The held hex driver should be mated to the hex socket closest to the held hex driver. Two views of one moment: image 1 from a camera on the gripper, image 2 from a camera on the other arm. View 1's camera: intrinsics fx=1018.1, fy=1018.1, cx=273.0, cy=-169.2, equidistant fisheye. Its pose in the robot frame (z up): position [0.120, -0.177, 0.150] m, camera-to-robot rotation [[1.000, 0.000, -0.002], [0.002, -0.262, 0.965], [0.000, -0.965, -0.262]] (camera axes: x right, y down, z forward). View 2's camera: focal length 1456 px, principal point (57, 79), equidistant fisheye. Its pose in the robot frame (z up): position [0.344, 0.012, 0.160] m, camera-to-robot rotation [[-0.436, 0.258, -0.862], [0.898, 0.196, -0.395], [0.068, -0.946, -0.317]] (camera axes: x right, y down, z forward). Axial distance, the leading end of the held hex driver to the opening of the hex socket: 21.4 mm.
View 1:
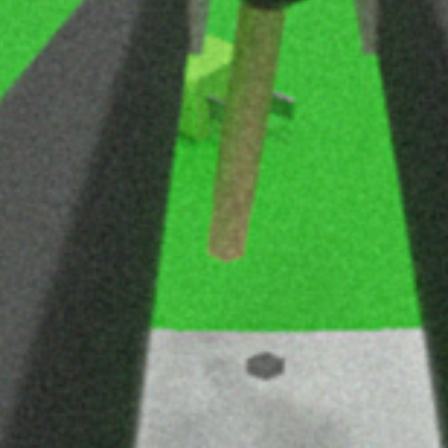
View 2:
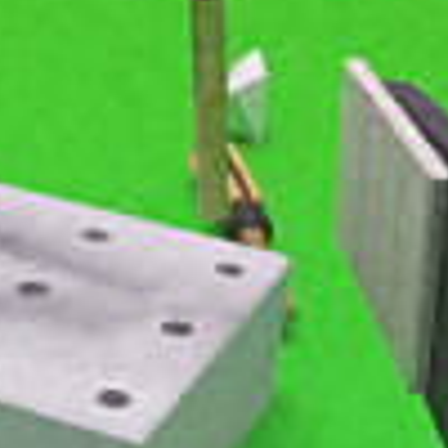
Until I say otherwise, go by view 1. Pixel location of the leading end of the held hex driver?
(225, 249)
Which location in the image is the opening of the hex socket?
(265, 366)
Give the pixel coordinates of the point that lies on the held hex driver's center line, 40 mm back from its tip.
(261, 16)
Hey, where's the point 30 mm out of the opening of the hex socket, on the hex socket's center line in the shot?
(264, 214)
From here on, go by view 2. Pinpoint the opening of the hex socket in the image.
(177, 328)
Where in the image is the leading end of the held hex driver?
(214, 215)
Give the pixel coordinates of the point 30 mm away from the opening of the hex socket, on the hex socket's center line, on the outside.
(194, 178)
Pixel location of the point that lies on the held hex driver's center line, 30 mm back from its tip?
(209, 62)
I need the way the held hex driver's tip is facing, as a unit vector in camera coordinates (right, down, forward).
[0.08, 0.92, 0.39]
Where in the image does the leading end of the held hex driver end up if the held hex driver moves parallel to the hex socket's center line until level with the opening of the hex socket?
(202, 320)
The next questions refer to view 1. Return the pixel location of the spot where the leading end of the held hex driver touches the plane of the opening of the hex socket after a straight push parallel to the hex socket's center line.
(228, 353)
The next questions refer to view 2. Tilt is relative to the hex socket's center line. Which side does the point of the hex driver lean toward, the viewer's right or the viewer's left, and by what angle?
The viewer's right, 7°
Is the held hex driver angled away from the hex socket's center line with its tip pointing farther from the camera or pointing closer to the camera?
Farther
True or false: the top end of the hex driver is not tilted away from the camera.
True
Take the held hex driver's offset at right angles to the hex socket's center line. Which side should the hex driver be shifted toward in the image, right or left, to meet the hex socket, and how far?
Left, 4.3 mm
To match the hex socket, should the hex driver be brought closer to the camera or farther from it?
Closer
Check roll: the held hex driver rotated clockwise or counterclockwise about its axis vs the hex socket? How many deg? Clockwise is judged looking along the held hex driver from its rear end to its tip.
0 deg
